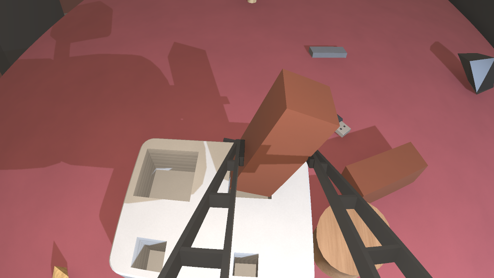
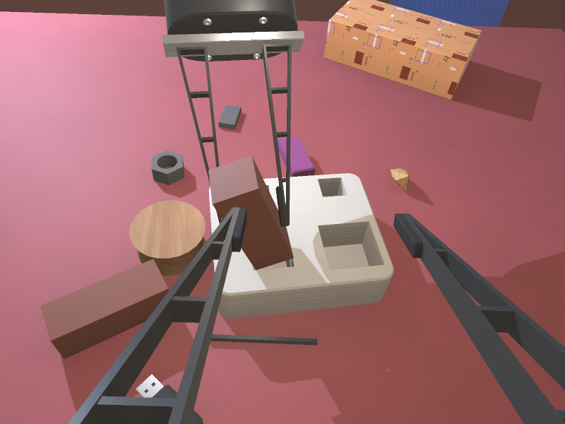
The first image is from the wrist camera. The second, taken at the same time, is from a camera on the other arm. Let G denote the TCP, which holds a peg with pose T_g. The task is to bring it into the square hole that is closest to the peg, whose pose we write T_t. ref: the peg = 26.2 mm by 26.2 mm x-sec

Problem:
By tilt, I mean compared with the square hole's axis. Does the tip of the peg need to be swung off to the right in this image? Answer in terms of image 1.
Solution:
Yes.

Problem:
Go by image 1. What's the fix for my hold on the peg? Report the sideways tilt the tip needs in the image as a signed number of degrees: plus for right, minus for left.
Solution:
20°

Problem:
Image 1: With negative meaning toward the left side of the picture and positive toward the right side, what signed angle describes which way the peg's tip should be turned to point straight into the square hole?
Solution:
+20°
